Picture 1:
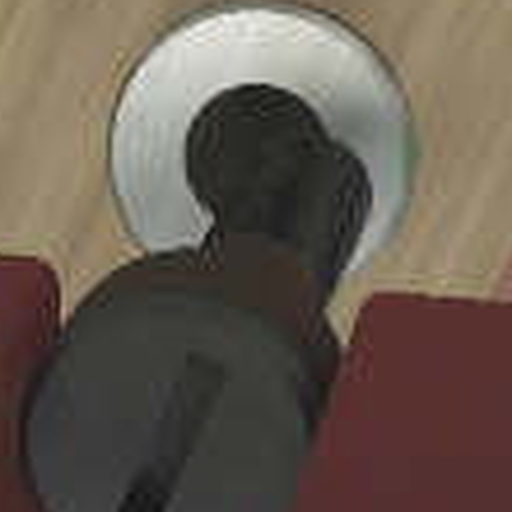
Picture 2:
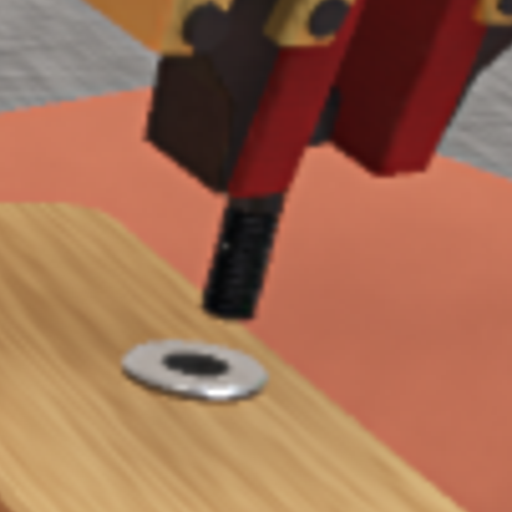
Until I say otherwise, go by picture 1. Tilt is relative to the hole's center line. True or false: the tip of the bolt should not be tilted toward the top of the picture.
True
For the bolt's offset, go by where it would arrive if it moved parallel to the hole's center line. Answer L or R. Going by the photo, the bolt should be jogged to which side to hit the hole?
L
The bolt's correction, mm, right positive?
-4 mm
